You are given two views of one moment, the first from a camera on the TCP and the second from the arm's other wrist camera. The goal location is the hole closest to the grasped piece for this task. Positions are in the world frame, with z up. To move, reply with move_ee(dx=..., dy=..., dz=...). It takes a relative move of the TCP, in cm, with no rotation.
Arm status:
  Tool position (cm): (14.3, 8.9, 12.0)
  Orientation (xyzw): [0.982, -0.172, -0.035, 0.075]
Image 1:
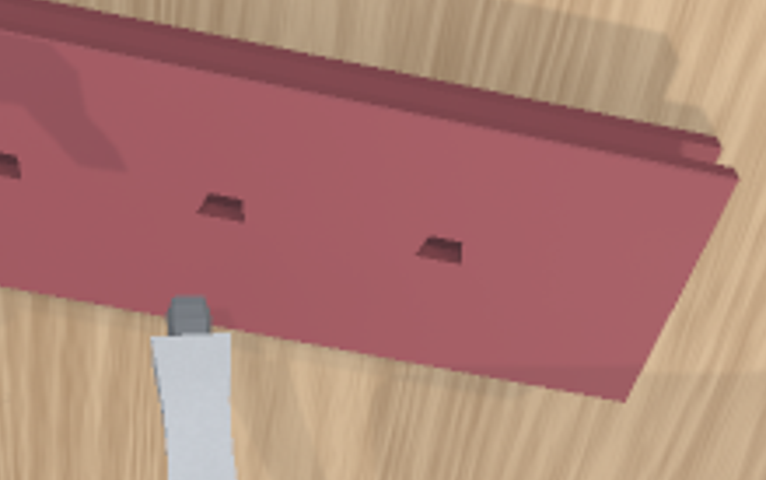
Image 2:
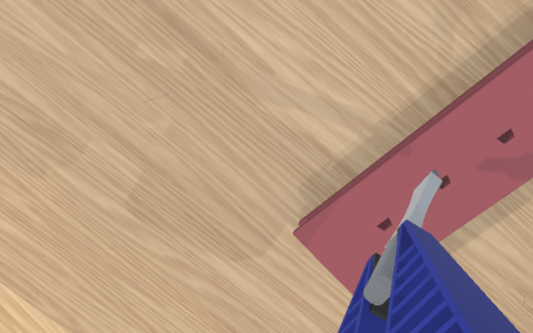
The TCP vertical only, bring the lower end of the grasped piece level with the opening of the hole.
move_ee(dx=0.0, dy=0.0, dz=-1.2)
